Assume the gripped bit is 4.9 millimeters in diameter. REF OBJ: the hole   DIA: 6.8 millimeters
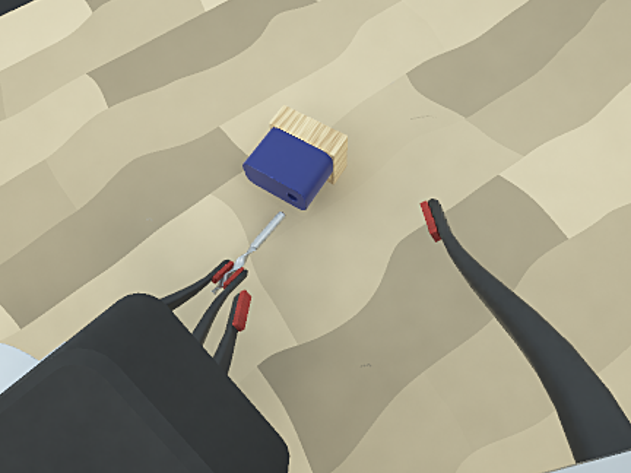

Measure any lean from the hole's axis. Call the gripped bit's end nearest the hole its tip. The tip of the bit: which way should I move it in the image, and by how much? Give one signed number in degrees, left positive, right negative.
5°

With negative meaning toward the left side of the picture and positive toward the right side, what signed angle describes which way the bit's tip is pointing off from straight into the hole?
+5°
